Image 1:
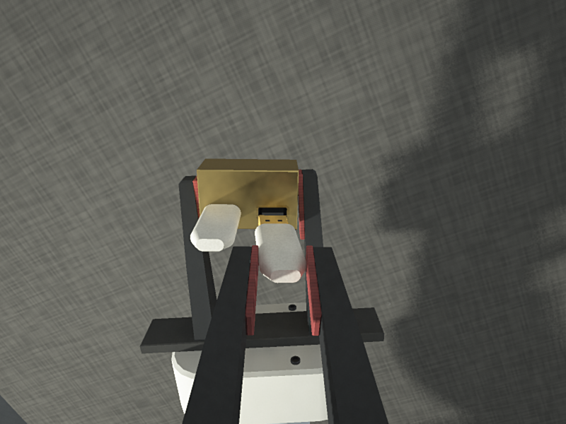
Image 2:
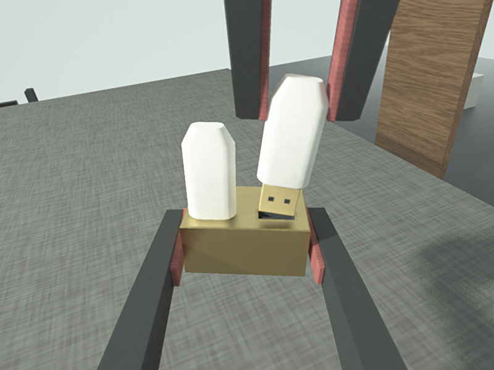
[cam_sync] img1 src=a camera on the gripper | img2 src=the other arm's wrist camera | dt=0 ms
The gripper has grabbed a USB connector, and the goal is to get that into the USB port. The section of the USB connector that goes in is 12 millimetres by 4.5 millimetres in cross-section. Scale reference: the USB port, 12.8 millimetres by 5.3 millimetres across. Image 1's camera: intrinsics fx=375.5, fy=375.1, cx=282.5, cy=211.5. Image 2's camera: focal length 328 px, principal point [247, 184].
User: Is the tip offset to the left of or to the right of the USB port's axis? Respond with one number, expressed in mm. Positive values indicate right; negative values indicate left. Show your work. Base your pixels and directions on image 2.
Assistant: Tip at [276, 209], USB port at [276, 215]
Gap along the axis ≈ 3.6 mm
Pushed straight in, it lands at [275, 218]
Its miss has a component of 0.1 px left
Scale that way ≈ 2.87 px/mm
Offset = 0.1 / 2.87 = 0.0 mm
Final answer: 0.0
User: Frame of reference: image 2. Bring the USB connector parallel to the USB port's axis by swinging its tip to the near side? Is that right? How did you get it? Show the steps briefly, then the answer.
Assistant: If it were straight, the USB connector would be seen about 55° from end-on
It's seen about 53° from end-on
Its tail end leans 55 - 53 = 2° to the near side, so its tip points to the far side
Final answer: yes
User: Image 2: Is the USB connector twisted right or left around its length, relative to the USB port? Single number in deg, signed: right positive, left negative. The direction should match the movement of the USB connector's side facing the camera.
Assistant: -3
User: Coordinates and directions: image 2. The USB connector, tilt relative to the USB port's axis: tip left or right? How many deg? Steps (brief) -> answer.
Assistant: Tip at [276, 209]
30 mm back along its center line: [293, 128]
If it were straight, that would be at [281, 126]
The difference has a component of 12.0 px right
At about 3.43 px/mm, that's 12.0 / 3.43 = 3.5 mm
Its tail end leans asin(3.5 / 30) = 7° that way, so its tip points left
Final answer: 7 degrees left
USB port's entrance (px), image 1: [272, 212]
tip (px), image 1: [272, 219]
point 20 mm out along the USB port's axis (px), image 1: [272, 231]
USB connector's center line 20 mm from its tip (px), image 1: [277, 241]
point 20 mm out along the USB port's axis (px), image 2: [279, 164]
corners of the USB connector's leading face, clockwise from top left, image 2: [259, 203], [293, 208], [293, 216], [258, 211]
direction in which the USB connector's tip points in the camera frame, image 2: [-0.11, 0.83, 0.55]
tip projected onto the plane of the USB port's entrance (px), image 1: [272, 216]
